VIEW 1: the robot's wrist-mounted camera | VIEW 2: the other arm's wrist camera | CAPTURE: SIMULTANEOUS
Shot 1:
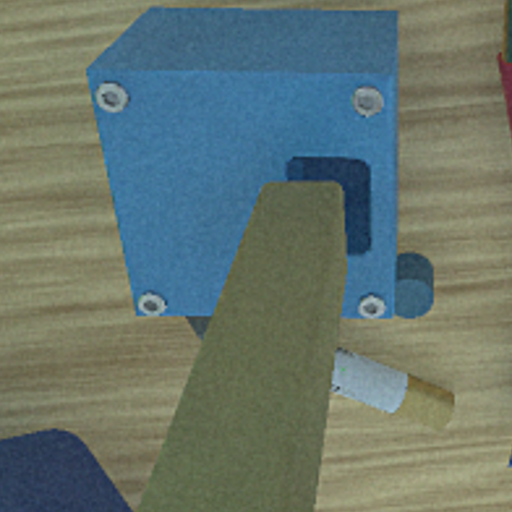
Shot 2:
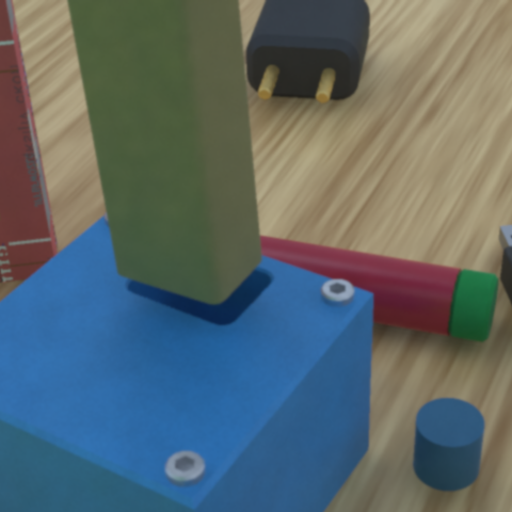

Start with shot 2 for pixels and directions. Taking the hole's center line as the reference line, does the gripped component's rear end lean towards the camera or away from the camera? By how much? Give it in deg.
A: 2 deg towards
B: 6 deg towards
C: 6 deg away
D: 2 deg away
D

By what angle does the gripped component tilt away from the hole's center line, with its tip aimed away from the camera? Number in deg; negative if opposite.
-2

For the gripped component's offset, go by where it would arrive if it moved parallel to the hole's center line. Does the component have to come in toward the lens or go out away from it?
out

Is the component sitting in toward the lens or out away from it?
in

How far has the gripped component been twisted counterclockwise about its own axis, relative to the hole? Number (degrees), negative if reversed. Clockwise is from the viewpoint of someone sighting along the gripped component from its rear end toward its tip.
1

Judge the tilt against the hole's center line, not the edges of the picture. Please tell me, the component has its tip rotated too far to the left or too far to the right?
Too far to the right.

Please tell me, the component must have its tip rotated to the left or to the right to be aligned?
To the left.

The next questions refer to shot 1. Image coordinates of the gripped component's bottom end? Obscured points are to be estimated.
[305, 230]

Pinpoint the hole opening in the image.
[329, 209]

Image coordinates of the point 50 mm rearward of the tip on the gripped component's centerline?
[270, 371]

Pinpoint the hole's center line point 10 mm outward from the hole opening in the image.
[324, 231]

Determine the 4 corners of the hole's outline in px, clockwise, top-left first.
[284, 158], [368, 159], [370, 255], [292, 254]

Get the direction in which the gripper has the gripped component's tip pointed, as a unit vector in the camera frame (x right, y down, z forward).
[-0.02, -0.46, 0.89]

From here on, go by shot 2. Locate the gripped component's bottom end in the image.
[190, 268]

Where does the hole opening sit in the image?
[199, 281]

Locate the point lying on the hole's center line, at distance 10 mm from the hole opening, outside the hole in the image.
[196, 242]

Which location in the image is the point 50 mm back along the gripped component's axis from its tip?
[158, 40]

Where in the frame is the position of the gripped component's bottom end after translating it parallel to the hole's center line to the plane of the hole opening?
[192, 295]

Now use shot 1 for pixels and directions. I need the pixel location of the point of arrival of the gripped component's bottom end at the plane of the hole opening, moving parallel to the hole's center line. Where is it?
[309, 214]
